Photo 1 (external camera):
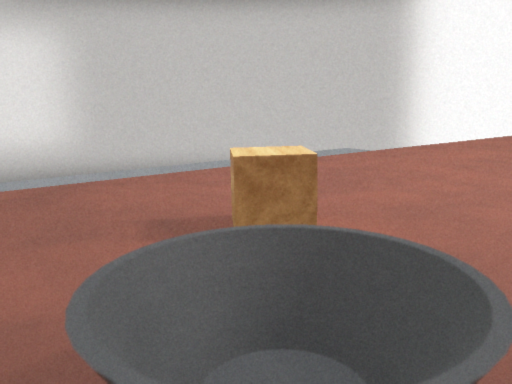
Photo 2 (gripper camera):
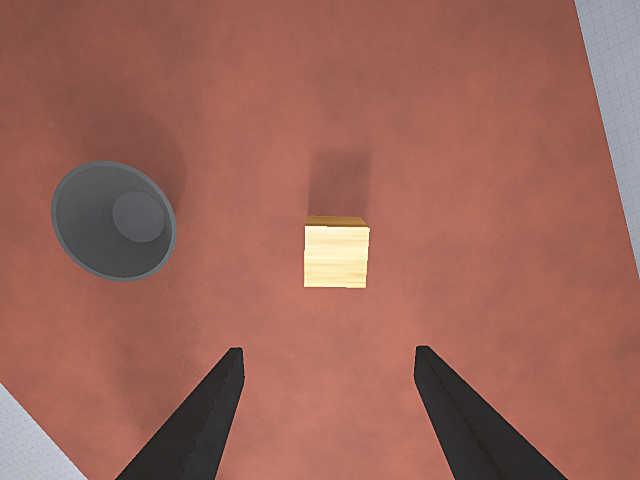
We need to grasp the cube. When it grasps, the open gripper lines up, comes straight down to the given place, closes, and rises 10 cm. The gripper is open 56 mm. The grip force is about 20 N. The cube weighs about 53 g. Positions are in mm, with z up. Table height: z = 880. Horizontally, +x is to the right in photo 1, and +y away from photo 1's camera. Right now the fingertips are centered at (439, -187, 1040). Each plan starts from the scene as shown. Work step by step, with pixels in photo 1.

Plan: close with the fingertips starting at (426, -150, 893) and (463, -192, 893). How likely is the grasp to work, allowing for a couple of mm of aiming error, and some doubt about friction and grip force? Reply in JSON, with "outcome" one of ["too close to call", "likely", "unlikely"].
Open fingertips: (249, 194) and (315, 208)
Their height above the table: 13 mm
Way in: a finger hits the cube at (309, 154).
Answer: {"outcome": "unlikely"}

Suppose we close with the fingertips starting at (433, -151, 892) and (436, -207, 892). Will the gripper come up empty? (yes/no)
Open fingertips: (260, 196) and (267, 218)
Their height above the table: 12 mm
Way in: clear.
The fingers overlap it by 33 mm from their tips.
Width at the pads: 44 mm
Once gripped, the pads press on it head-on.
Weight: about 53 g
Center of mass: (270, 188), 5 mm horizontally from the middle of where it's gripped
The pads can hold that.
Answer: no

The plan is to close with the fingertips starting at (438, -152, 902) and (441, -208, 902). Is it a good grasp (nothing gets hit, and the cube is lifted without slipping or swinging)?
Open fingertips: (267, 180) and (276, 199)
Their height above the table: 22 mm
Way in: clear.
The fingers overlap it by 22 mm from their tips.
Width at the pads: 44 mm
Once gripped, the pads press on it head-on.
Weight: about 53 g
Center of mass: (270, 188), 0 mm horizontally from the middle of where it's gripped
The pads can hold that.
Answer: Yes

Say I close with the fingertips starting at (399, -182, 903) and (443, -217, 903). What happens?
Open fingertips: (202, 190) and (282, 202)
Their height above the table: 23 mm
Way in: clear.
The fingers overlap it by 22 mm from their tips.
They meet a corner or a slope.
That's too steep for friction to hold.
Answer: It slips out as the fingers close.

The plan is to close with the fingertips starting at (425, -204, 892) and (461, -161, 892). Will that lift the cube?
Open fingertips: (247, 218) and (306, 199)
Their height above the table: 12 mm
Way in: a finger hits the cube at (301, 146).
Answer: No.
